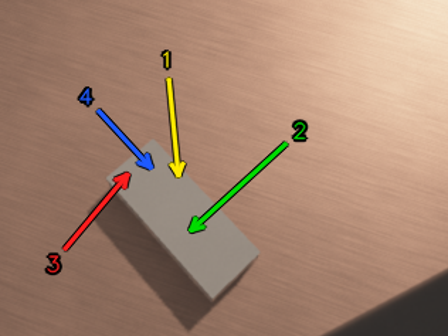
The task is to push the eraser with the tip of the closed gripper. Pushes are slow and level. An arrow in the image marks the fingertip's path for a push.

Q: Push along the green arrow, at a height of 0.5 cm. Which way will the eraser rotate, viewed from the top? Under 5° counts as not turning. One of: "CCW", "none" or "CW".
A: CW
